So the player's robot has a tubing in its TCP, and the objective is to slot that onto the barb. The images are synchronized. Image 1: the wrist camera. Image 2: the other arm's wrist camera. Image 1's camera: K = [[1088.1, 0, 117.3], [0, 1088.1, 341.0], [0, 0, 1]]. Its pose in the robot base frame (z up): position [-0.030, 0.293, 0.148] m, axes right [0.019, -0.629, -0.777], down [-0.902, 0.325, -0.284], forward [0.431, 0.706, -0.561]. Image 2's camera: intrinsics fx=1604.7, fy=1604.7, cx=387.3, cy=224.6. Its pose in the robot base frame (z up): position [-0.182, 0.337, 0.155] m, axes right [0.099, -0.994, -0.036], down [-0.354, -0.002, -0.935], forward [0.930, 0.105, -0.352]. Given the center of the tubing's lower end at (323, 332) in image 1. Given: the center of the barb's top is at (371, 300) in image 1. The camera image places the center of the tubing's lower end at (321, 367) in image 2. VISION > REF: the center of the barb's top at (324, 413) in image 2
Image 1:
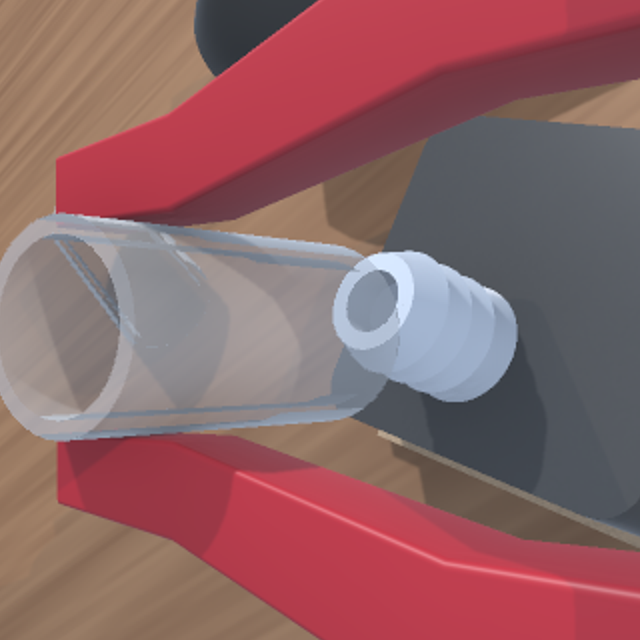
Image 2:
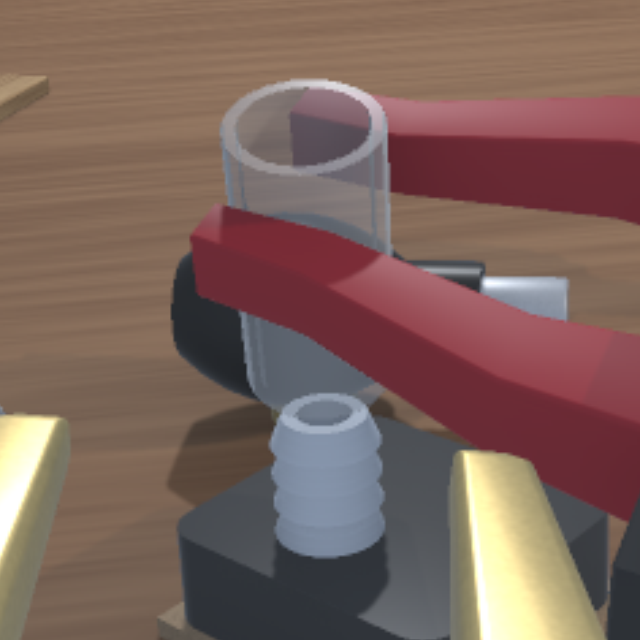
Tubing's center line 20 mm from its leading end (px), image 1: (216, 330)
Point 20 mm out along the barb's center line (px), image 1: (267, 251)
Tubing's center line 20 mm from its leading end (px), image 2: (313, 263)
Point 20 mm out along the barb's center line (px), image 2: (317, 294)
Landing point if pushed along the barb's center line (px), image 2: (325, 441)
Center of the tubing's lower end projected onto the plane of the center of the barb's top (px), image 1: (386, 360)

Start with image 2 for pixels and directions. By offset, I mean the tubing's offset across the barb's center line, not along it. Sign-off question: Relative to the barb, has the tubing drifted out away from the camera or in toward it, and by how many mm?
In toward the camera, 9.3 mm

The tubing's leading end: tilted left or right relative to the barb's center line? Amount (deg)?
1° right

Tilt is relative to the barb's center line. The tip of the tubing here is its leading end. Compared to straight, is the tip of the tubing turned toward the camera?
No

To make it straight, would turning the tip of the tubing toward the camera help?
Yes

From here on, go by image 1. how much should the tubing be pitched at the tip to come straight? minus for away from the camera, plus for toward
+13°

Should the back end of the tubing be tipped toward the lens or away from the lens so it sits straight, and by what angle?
Away from the lens, 13°
